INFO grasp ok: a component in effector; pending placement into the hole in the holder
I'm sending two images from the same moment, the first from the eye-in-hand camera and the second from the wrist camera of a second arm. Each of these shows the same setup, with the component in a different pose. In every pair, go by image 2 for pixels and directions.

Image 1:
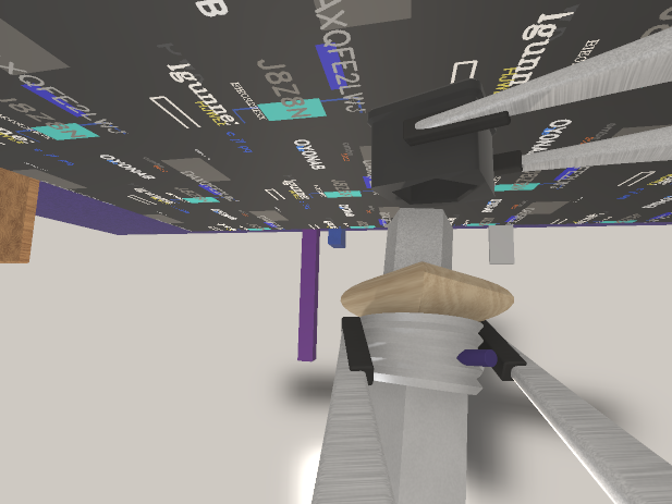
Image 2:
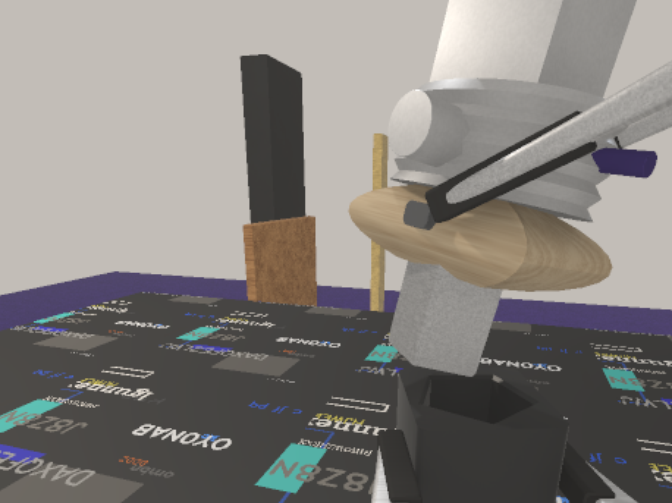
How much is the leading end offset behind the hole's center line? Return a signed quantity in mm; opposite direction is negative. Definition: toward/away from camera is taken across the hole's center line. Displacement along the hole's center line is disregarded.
+6.0
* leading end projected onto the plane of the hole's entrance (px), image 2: x=433, y=381

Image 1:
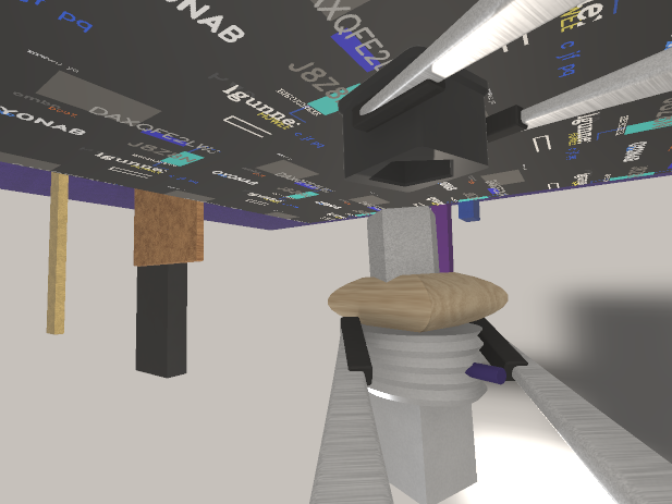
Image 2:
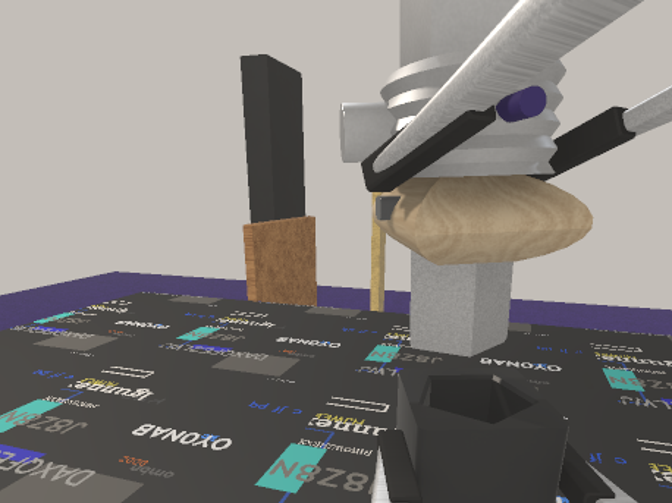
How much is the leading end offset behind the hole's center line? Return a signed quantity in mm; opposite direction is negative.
+8.7
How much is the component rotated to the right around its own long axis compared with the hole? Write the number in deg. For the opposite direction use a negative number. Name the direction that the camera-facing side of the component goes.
+4
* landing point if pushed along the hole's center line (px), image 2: x=450, y=379

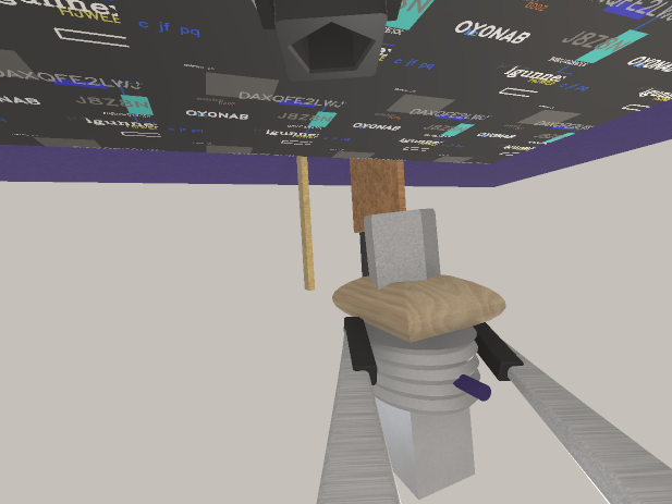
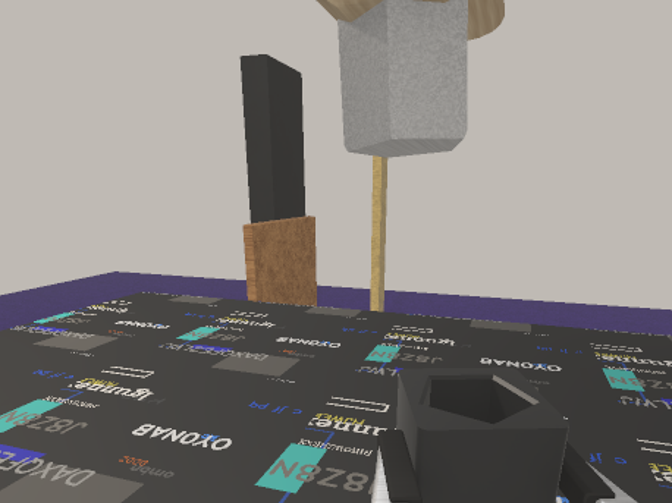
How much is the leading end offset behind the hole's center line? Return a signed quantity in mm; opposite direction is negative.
-4.7
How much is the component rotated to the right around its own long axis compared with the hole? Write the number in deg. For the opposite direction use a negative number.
-22
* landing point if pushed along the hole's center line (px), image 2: x=397, y=395
